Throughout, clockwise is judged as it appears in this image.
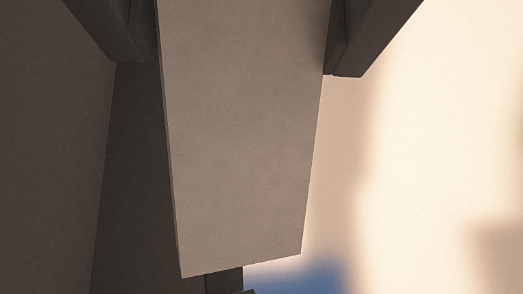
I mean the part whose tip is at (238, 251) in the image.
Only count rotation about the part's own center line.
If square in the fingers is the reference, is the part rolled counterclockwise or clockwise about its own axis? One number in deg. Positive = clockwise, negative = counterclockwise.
-16

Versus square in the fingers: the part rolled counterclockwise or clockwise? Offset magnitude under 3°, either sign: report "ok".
counterclockwise
